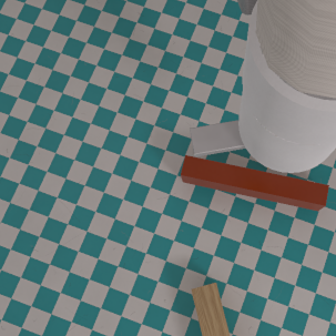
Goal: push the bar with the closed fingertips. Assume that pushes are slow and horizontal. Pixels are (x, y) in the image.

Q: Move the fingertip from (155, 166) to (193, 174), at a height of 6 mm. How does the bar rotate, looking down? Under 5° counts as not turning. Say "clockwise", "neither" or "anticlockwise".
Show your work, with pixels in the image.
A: In the image, it goes mostly right.
The center of mass is at (253, 183).
The push's line passes through the center of mass.
Pushing right, through the center of mass, slides it with almost no turn.
Answer: neither
